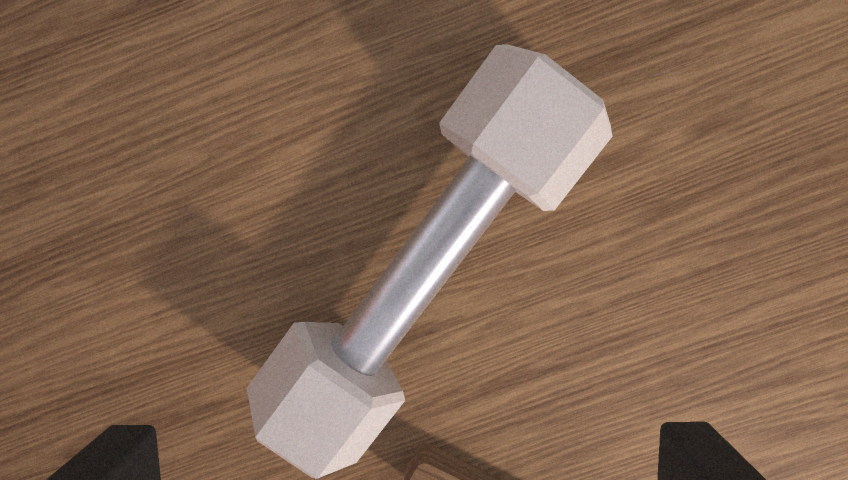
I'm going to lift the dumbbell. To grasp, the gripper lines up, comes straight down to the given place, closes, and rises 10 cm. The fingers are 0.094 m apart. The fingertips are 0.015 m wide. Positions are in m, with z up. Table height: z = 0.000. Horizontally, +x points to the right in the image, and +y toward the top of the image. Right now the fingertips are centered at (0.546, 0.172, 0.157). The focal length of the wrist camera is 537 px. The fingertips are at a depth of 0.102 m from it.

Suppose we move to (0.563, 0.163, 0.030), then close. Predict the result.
A finger hits the dumbbell on the way in.

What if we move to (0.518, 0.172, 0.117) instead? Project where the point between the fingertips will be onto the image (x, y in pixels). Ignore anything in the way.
(306, 378)

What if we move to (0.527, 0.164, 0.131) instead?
(331, 432)

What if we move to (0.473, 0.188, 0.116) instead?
(135, 315)
